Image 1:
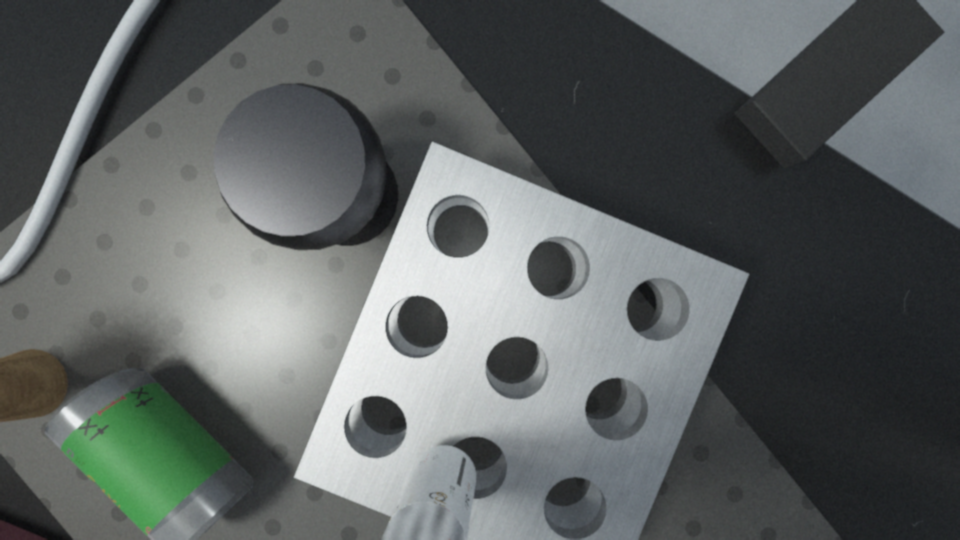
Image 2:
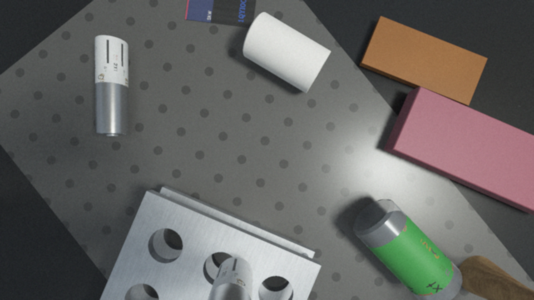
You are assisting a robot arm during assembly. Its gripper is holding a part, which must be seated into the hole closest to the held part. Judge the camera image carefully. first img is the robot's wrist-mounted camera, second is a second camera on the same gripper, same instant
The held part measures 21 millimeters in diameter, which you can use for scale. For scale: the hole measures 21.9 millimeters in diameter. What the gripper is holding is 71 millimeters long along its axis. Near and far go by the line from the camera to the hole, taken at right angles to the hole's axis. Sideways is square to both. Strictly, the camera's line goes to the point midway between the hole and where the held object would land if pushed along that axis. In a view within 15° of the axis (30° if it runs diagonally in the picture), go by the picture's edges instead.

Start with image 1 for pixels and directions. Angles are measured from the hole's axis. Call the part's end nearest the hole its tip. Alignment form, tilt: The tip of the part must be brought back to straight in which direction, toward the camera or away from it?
The tip must be brought back 3° away from the camera.
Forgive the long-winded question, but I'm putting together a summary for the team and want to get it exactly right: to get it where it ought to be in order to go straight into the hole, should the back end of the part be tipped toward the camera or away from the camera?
Toward
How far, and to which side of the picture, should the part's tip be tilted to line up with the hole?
3° to the left
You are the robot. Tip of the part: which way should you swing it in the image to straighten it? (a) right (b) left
b
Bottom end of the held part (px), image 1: (444,475)
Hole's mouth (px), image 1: (475,467)
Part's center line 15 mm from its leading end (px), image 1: (437,501)
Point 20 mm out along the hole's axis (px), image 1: (474,497)
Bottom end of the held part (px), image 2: (235,274)
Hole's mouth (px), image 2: (220,269)
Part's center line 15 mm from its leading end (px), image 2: (232,286)
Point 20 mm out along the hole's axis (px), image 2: (212,286)
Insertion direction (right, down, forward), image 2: [0.01, 0.01, 1.00]
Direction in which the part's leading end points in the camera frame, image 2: [-0.06, 0.06, 1.00]
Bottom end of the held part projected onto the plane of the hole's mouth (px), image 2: (236,269)
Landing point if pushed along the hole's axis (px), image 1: (446,467)
